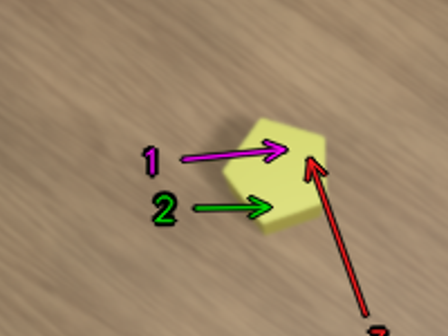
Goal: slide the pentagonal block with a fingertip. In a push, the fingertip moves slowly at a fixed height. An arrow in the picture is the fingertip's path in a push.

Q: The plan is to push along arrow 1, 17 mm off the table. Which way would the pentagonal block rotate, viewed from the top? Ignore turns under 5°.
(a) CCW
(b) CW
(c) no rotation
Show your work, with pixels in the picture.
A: The push goes from (183, 159) to (283, 149).
In the picture, it goes mostly right.
The center of mass is at (279, 180).
The push's line passes above the center of mass.
Pushing right, above the center of mass, turns it clockwise.
Answer: b
